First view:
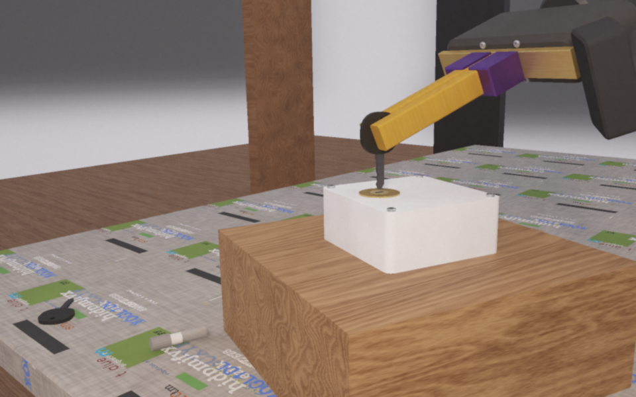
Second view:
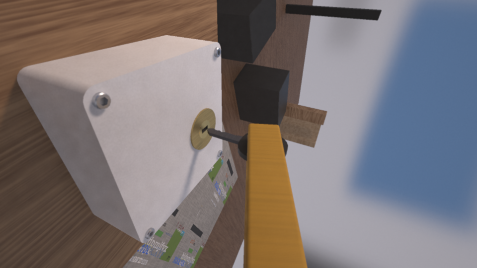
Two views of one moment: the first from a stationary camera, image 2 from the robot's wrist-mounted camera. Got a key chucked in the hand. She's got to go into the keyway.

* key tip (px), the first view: (379, 188)
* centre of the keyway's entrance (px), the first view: (379, 192)
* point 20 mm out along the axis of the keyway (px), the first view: (379, 162)
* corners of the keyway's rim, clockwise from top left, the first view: (373, 192), (382, 191), (384, 192), (376, 193)
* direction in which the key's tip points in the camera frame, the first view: [0.02, 0.97, 0.22]
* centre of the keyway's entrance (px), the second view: (204, 129)
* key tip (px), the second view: (208, 130)
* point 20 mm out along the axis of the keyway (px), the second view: (232, 137)
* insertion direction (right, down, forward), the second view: [-0.90, -0.27, 0.34]
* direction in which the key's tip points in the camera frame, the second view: [-0.90, -0.27, 0.34]
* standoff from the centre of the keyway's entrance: 2.5 mm
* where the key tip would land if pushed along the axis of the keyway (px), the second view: (204, 129)
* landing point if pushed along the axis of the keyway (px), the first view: (379, 192)
